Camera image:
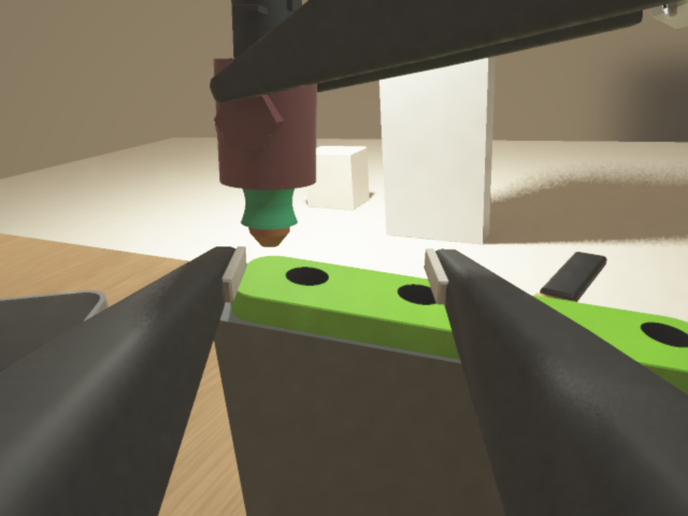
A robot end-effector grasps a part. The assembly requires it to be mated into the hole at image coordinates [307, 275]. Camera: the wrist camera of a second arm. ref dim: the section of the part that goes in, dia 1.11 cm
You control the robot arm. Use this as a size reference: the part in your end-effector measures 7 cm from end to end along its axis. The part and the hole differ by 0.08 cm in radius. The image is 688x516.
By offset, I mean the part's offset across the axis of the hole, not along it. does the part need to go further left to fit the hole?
no
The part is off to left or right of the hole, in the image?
Left
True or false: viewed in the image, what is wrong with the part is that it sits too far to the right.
False
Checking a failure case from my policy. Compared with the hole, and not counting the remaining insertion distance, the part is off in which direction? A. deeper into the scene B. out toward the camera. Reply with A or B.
B
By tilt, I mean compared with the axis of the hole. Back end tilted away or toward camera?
away
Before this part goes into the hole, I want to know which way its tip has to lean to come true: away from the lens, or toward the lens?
Away from the lens
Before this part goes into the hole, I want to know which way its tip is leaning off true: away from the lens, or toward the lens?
Toward the lens
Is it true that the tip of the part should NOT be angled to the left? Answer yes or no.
no
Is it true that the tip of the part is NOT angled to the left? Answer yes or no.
yes
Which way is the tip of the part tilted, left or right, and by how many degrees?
Right, 3.0 degrees
